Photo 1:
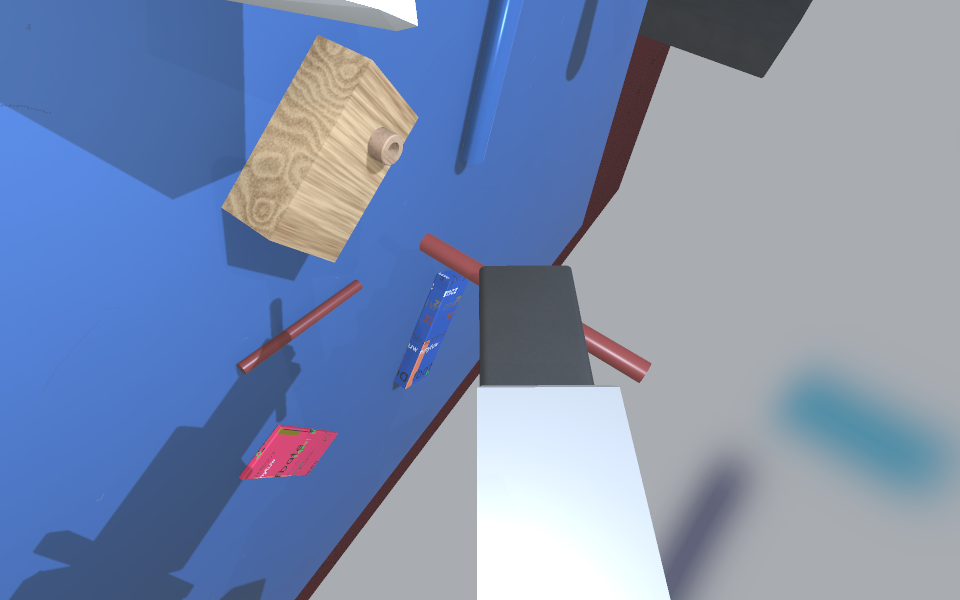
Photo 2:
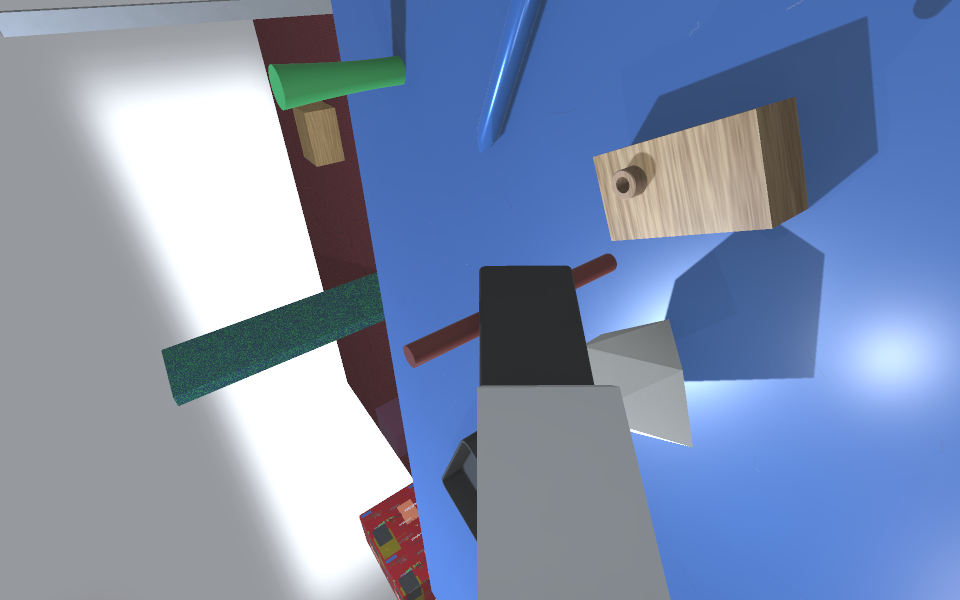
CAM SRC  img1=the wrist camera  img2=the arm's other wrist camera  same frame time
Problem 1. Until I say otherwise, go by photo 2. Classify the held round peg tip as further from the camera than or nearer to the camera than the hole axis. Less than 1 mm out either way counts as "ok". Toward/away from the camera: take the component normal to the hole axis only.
nearer
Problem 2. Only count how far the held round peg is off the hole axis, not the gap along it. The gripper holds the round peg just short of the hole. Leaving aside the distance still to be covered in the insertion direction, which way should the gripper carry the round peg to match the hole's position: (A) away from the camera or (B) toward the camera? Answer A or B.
A
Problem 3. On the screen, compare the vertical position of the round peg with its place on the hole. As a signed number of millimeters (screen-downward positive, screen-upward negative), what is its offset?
+21.4 mm
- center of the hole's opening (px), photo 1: (393, 150)
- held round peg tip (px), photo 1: (425, 242)
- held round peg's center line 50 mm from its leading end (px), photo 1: (582, 335)
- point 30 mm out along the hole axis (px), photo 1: (464, 188)
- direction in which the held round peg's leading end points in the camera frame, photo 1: [-0.81, -0.50, 0.30]
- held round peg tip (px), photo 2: (609, 262)
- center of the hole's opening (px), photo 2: (622, 185)
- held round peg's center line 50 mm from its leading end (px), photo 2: (470, 328)
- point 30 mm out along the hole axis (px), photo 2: (562, 207)
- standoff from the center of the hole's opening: 36.4 mm
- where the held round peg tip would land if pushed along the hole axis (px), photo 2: (683, 227)
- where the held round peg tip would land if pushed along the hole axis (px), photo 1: (332, 186)
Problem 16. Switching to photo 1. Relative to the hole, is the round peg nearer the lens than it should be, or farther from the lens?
Nearer
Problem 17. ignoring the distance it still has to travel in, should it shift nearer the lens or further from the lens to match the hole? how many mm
further from the lens, 19.3 mm
